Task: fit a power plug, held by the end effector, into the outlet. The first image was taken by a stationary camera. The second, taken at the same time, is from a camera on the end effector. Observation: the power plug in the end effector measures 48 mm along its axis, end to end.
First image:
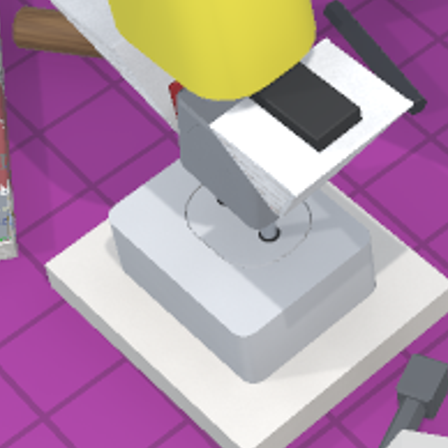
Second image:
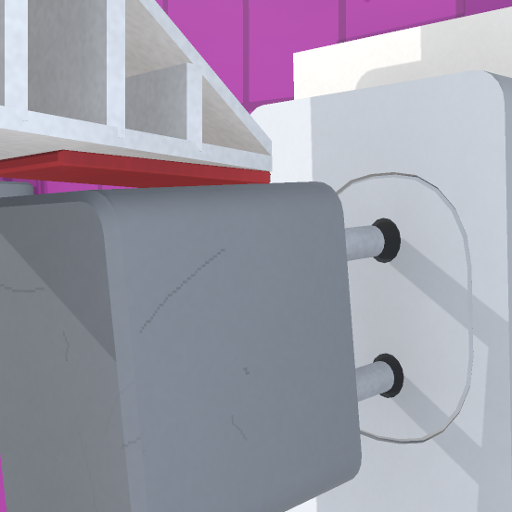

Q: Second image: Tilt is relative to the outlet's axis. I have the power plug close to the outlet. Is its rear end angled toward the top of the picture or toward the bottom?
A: Bottom
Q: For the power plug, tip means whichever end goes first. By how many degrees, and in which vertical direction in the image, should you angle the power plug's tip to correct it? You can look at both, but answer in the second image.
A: 5° down
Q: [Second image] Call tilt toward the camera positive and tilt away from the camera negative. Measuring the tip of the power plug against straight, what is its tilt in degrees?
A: -3°
